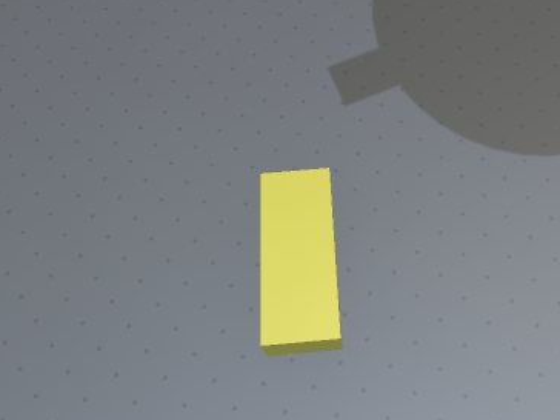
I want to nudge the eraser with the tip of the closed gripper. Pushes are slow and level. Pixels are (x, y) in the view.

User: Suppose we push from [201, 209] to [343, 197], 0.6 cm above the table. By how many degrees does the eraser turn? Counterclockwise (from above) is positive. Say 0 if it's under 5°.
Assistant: -58
